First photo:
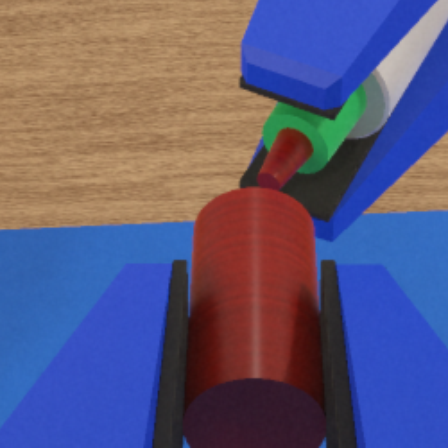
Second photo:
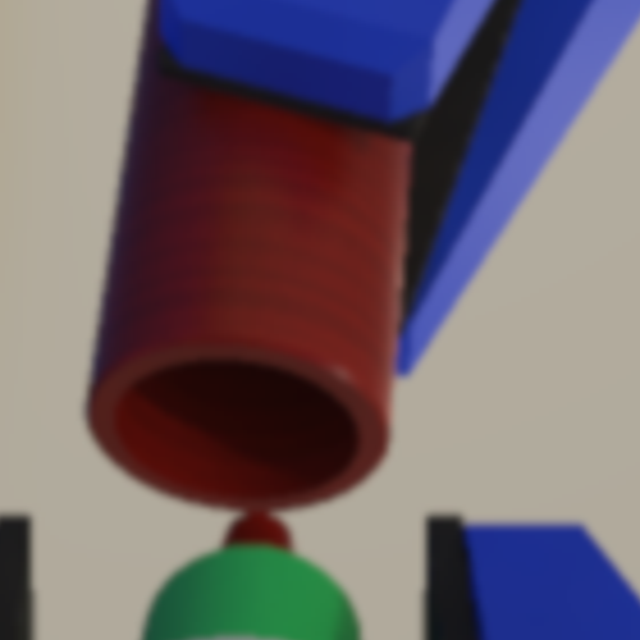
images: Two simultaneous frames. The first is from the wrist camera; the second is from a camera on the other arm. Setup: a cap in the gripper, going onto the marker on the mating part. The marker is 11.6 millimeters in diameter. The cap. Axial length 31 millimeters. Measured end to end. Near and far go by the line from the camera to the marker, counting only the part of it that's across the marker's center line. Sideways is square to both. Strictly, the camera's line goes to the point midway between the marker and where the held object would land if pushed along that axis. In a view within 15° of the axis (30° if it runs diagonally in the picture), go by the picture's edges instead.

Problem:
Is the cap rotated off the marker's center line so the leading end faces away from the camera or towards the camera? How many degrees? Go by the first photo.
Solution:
14° away

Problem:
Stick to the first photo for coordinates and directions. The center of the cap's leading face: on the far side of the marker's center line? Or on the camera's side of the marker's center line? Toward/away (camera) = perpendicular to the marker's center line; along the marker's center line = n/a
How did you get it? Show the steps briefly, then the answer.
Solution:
The first photo: leading end at (253, 231), marker at (268, 182)
The second photo: leading end at (236, 431), marker at (258, 541)
Let g be the gap along the axis, d the offset away from the first photo's camera, and s the offset to the right in the first photo
s ≈ 2.1 mm
In the first photo it looks 6.3 mm out along the axis: 0.76 g + 0.65 d = 6.3
In the second photo it looks -1.5 mm across the axis (right is positive): -0.91 d - 0.42 s = -1.5
Solving: g = 7.7 mm, d = 0.7 mm
=> Far side

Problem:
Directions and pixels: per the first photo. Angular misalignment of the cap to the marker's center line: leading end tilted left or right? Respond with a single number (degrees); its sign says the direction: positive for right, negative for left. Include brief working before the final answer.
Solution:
Leading end at (253, 231)
30 mm back along its center line: (254, 423)
If it were straight, that would be at (137, 406)
The difference has a component of 106.1 px right
At about 9.02 px/mm, that's 106.1 / 9.02 = 11.8 mm
Its tail end leans asin(11.8 / 30) = 23° that way, so its leading end points left
=> -23
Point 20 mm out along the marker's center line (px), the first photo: (198, 284)
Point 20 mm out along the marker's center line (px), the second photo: (270, 344)
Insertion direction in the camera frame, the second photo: [-0.04, 0.28, -0.96]
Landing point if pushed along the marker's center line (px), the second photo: (230, 511)
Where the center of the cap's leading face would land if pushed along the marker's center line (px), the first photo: (278, 194)

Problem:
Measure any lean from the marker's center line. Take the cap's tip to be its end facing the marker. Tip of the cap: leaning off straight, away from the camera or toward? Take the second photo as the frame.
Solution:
Away

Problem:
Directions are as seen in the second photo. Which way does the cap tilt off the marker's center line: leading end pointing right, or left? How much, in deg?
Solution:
2° left

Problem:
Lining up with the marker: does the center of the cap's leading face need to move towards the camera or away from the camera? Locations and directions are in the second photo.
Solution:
Away
